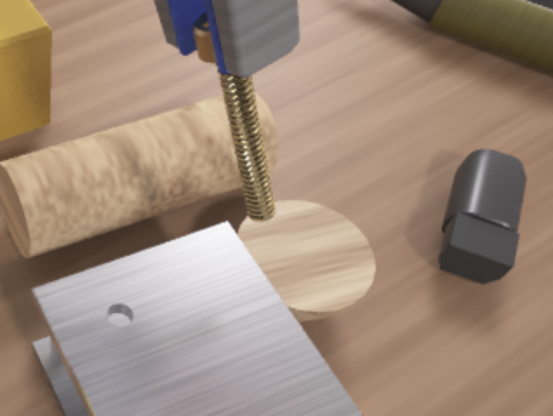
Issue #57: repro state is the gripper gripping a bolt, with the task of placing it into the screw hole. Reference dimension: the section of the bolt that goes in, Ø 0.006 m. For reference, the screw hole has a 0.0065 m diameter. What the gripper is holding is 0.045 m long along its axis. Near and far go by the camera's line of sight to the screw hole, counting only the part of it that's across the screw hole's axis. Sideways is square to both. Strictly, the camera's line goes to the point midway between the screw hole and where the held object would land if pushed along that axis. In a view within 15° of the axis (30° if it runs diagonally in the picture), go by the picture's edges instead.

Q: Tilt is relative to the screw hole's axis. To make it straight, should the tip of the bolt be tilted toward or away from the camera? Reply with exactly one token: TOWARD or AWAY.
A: AWAY
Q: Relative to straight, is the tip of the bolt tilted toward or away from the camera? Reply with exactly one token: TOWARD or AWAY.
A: TOWARD
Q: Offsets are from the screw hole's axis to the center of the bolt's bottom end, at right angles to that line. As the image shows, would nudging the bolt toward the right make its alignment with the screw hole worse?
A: Yes
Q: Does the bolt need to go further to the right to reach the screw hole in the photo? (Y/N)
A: N
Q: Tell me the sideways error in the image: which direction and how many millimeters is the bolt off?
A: Right, 24 mm
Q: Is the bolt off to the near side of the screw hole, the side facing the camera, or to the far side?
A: far
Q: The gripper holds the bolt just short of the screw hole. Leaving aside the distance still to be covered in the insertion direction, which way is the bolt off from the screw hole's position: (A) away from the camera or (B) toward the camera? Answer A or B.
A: A
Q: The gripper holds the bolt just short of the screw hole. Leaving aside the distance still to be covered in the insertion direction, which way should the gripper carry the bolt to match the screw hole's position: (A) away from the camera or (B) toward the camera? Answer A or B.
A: B
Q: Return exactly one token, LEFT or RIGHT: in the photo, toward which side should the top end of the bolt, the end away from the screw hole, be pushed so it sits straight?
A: RIGHT
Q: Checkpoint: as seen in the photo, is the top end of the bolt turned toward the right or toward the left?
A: left
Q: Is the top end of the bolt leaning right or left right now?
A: Left
